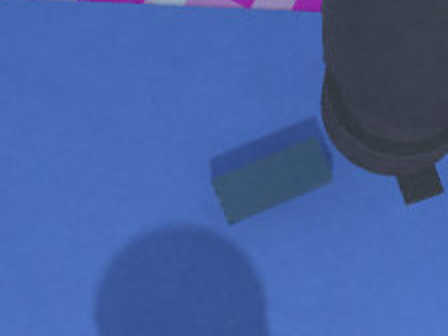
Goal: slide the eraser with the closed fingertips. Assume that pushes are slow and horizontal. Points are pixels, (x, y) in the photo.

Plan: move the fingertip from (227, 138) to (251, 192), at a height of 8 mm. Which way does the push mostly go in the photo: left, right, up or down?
down

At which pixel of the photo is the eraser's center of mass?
(272, 181)

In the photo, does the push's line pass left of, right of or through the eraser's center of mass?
Left of it

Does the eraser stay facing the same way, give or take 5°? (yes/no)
no
